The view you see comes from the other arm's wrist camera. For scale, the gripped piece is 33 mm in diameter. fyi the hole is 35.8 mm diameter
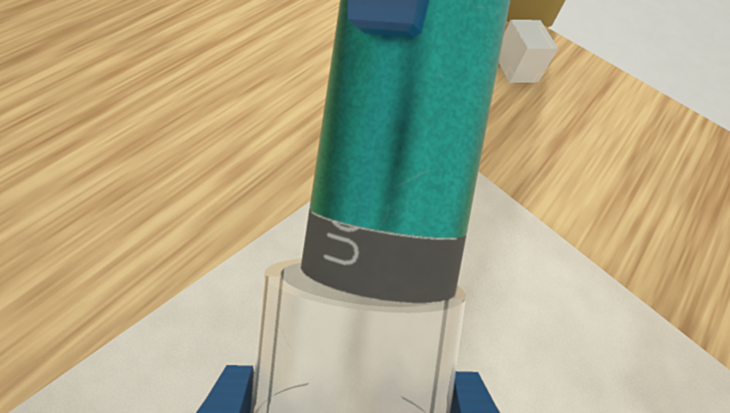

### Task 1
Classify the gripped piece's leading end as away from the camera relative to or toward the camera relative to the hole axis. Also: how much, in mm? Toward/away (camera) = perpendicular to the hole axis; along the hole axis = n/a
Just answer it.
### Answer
toward, 0.3 mm
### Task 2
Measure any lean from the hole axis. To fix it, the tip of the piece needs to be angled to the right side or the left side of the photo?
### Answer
It needs to be angled to the right side.
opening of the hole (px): (365, 280)
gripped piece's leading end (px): (377, 278)
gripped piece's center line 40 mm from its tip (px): (409, 88)
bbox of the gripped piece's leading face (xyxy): [300, 257, 455, 305]
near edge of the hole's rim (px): (361, 304)
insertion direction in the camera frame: [-0.12, 0.99, 0.10]
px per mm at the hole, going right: 4.7
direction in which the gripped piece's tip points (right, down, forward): [-0.16, 0.98, 0.12]
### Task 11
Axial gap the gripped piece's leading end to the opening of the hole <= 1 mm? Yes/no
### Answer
yes
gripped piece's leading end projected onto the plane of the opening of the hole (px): (377, 282)
